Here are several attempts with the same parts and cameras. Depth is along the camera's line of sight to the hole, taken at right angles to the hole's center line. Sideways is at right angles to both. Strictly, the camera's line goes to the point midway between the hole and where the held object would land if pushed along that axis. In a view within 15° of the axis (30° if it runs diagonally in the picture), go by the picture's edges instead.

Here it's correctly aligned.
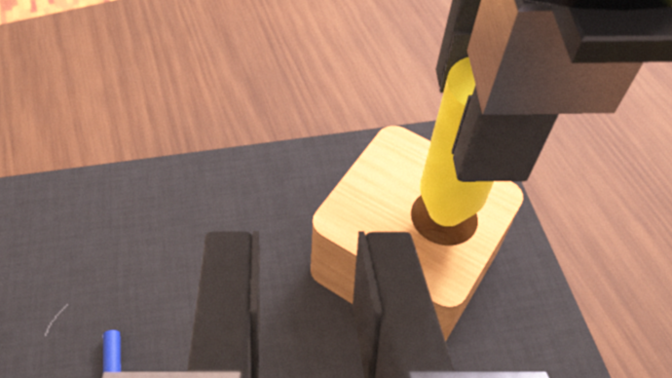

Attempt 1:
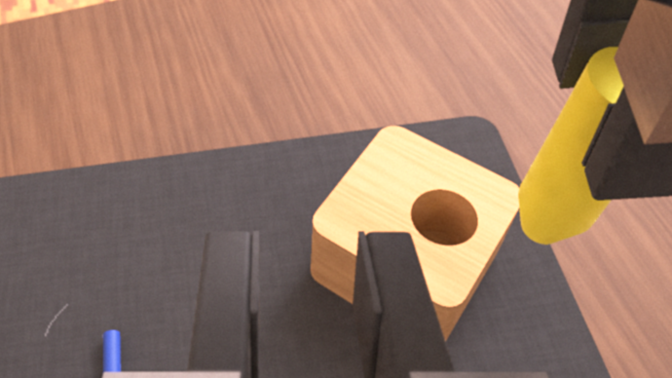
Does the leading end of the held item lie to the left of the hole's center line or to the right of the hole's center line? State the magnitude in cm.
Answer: Right, 2.9 cm
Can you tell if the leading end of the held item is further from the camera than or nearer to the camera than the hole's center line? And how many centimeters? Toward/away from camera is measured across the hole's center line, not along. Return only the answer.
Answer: Nearer, 0.6 cm
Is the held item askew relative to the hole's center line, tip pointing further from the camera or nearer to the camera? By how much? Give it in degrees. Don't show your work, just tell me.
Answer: Nearer, 1.7°
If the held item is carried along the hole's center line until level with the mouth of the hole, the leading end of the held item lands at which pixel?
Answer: (519, 266)
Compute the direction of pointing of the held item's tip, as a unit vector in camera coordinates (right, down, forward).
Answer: [-0.02, 0.61, 0.79]
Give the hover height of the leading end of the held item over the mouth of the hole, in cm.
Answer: 2.5 cm
